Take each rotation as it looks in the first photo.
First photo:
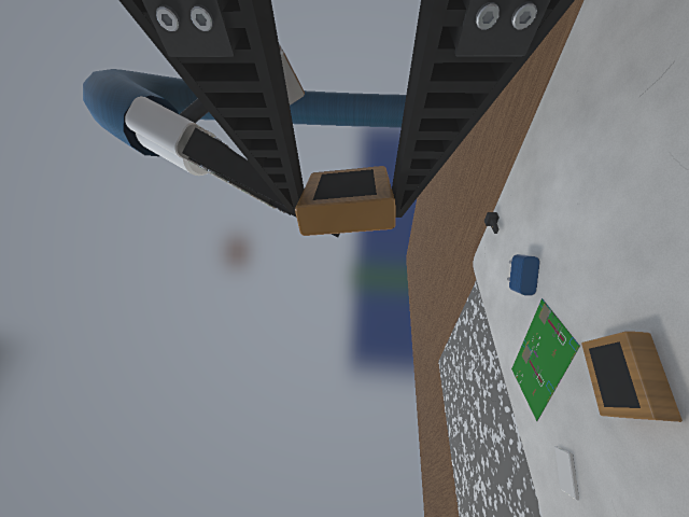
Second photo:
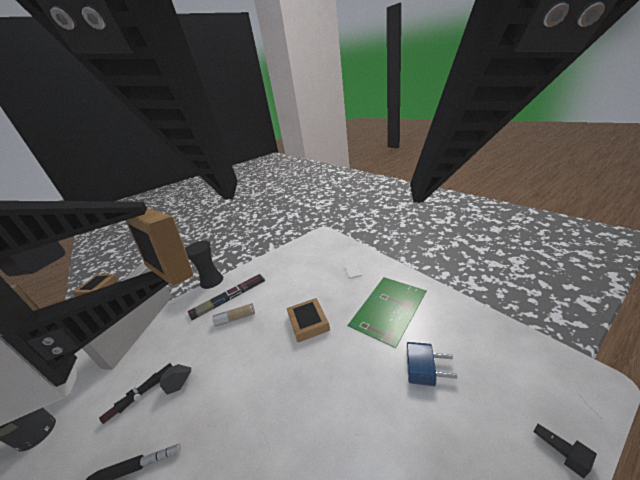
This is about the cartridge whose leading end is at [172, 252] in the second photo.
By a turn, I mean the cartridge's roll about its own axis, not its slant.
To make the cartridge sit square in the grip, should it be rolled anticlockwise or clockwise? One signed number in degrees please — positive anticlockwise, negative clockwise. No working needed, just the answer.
-6
